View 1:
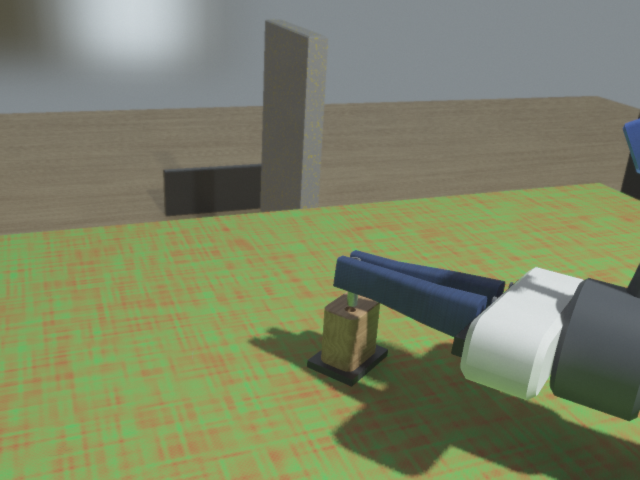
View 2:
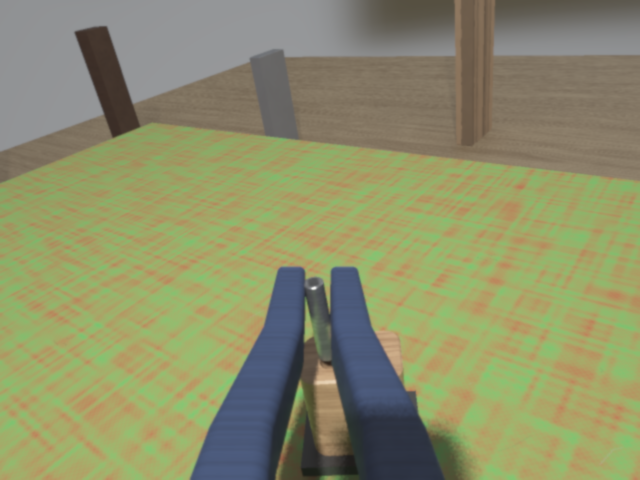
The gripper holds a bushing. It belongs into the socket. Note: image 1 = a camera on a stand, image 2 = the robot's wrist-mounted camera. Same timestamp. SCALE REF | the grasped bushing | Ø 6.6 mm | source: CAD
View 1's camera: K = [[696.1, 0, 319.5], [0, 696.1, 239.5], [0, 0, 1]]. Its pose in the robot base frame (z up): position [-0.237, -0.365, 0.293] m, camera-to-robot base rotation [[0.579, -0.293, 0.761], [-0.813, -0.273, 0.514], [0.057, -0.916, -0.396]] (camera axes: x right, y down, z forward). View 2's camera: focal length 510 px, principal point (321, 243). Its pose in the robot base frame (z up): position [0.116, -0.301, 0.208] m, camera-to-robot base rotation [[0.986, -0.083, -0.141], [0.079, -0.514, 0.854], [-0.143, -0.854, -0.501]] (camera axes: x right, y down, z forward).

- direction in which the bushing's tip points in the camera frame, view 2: [0.16, 0.85, 0.50]
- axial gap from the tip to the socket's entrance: 4 mm
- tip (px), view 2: (327, 354)
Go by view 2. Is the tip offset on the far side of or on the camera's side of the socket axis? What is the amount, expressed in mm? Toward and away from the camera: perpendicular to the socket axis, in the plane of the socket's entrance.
1 mm to the camera's side
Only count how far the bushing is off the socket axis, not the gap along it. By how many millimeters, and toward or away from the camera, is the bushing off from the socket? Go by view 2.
1 mm toward the camera.
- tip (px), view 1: (352, 303)
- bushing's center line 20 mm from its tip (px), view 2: (318, 308)
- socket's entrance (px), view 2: (329, 361)
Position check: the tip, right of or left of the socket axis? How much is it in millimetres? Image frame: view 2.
0 mm
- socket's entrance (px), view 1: (350, 309)
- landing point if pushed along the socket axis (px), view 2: (329, 363)
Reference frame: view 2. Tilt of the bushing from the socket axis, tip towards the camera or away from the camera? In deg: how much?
0°
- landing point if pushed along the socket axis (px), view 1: (351, 309)
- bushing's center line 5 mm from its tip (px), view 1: (352, 296)
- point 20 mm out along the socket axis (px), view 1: (352, 280)
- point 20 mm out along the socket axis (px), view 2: (321, 316)
